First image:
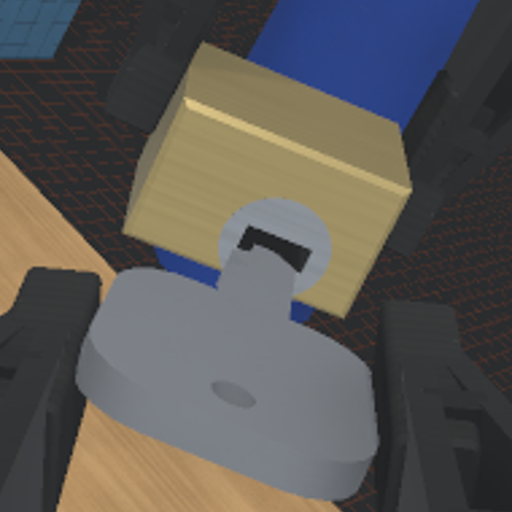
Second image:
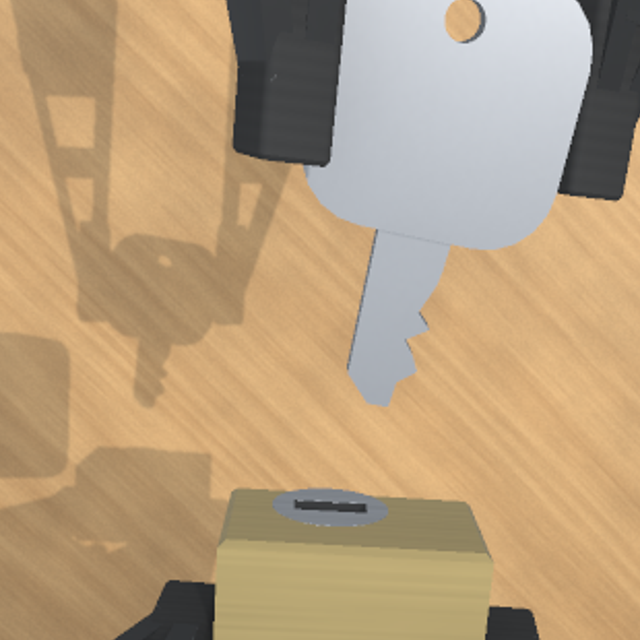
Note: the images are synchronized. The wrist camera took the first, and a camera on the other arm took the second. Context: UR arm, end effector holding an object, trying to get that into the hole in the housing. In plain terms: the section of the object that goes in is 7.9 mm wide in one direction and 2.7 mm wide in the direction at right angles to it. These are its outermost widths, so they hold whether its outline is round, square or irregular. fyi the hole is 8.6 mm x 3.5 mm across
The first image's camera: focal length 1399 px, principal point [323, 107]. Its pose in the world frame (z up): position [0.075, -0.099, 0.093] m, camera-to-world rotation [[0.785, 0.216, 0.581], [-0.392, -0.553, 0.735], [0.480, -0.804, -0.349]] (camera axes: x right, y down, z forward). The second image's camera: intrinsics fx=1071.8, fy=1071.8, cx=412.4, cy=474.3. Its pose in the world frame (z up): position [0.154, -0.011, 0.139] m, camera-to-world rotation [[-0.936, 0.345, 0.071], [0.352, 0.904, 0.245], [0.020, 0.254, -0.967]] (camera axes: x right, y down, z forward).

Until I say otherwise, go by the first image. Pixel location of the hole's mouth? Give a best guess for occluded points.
[274, 249]
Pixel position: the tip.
[259, 258]
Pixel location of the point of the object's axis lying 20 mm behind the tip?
[244, 324]
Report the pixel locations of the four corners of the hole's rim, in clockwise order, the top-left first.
[248, 224], [312, 250], [301, 273], [236, 247]
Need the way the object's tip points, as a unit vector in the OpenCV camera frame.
[0.03, -0.22, 0.98]
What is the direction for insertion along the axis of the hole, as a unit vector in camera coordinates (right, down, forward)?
[-0.03, -0.38, 0.93]
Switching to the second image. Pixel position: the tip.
[376, 400]
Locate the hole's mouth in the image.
[330, 506]
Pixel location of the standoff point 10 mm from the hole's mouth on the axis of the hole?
[336, 425]
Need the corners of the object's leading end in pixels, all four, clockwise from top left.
[365, 394], [386, 398], [388, 407], [367, 403]
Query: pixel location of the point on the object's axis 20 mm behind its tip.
[416, 223]
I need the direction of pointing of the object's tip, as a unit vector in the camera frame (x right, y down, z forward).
[-0.22, 0.89, 0.39]
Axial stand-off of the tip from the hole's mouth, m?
0.014 m
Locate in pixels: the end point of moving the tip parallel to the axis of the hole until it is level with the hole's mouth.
[366, 523]
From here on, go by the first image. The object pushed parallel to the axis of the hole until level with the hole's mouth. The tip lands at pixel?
[261, 201]
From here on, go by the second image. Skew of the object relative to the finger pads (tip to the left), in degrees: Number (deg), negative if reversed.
3
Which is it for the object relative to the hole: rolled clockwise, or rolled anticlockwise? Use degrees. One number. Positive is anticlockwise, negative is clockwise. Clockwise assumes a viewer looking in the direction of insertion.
1
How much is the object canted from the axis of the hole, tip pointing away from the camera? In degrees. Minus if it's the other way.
7
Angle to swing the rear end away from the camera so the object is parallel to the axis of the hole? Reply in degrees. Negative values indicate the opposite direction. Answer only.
7
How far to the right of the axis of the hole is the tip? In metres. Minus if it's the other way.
0.004
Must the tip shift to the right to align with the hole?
No
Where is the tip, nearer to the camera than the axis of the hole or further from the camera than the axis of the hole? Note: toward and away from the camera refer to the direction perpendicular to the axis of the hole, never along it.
Nearer
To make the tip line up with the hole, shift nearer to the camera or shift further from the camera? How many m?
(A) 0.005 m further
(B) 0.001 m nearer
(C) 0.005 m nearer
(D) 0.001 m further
A
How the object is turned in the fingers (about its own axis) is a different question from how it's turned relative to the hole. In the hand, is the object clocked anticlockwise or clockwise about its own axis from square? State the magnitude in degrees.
17° clockwise
